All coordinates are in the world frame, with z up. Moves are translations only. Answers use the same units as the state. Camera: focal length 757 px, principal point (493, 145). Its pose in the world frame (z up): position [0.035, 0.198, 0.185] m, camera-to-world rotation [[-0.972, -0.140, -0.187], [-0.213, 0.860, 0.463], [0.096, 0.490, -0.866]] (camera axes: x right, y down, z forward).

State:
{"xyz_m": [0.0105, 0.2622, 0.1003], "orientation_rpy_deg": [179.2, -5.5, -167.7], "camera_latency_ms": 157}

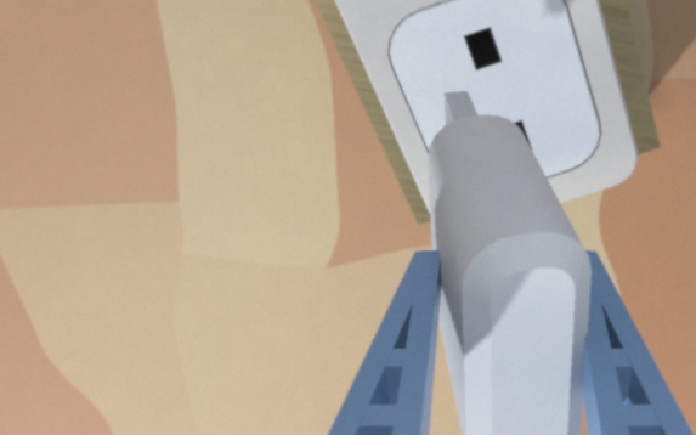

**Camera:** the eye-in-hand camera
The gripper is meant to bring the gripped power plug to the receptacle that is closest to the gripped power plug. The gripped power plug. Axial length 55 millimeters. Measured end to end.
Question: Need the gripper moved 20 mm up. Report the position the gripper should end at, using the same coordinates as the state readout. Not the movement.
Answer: [0.0105, 0.2622, 0.1203]

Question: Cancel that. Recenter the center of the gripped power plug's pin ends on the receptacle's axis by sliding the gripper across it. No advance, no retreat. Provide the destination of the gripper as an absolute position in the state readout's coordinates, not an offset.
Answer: [0.0010, 0.2584, 0.1003]

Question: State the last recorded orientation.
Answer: [179.2, -5.5, -167.7]
